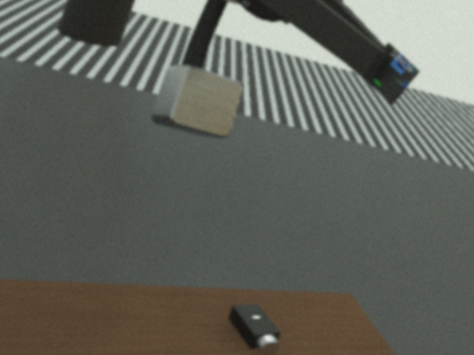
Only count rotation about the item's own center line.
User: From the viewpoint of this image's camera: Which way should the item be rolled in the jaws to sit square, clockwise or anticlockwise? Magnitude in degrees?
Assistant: Anticlockwise, 7.8°
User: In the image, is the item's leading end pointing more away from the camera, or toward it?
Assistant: Toward
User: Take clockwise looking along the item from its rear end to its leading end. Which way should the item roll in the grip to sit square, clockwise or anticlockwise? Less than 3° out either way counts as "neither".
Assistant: Clockwise
